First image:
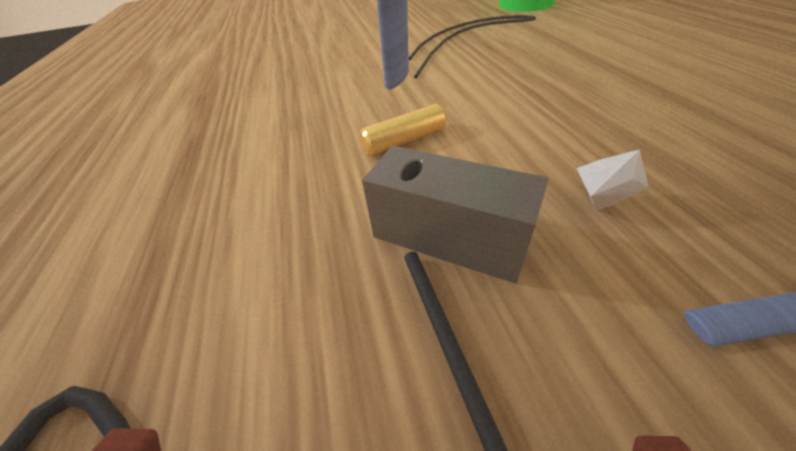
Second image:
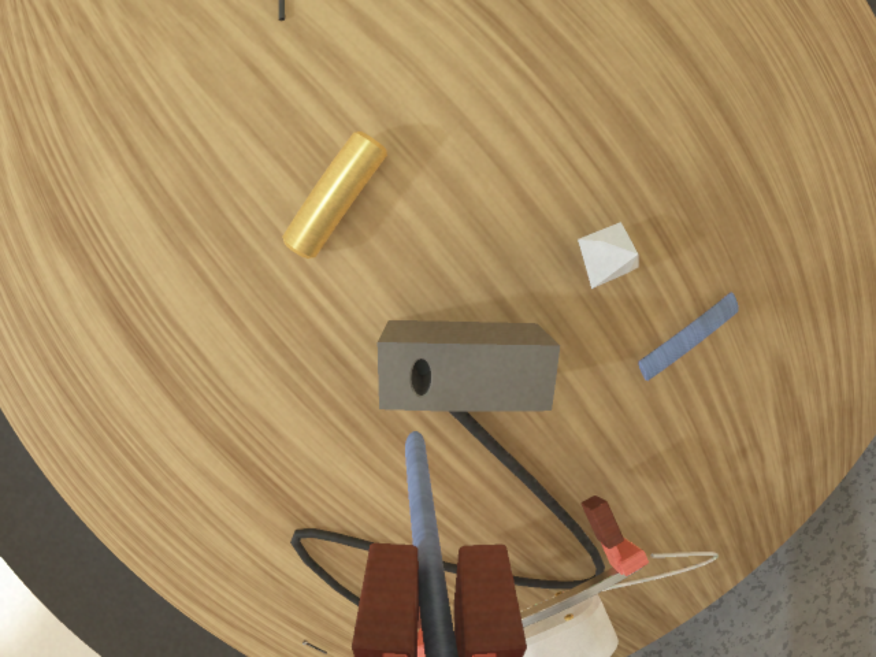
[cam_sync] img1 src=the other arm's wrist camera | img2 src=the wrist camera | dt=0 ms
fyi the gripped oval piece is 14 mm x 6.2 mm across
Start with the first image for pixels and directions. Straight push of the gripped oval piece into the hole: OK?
No. Swing the gripped oval piece's back end 11 degrees further from the camera, pivoting on its tip. Shift the gripped oval piece 3.2 mm to the right and 5.1 mm further from the camera. Then guide it straight in.
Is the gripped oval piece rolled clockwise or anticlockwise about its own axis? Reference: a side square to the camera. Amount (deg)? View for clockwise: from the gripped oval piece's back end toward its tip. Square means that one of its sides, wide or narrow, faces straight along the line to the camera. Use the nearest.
28 degrees clockwise
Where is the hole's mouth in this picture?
(411, 169)
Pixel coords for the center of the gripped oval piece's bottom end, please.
(397, 79)
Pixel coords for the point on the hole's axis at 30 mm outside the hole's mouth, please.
(407, 104)
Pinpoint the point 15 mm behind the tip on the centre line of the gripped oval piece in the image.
(394, 33)
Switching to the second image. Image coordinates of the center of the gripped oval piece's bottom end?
(415, 447)
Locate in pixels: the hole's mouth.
(421, 378)
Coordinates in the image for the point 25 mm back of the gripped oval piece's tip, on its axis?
(422, 511)
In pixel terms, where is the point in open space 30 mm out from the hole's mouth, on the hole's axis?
(418, 412)
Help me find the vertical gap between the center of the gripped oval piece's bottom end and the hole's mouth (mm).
41.5
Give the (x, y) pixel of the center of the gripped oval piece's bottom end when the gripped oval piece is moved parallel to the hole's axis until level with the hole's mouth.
(419, 391)
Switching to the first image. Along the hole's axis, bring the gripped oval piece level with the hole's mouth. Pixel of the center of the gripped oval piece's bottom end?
(404, 177)
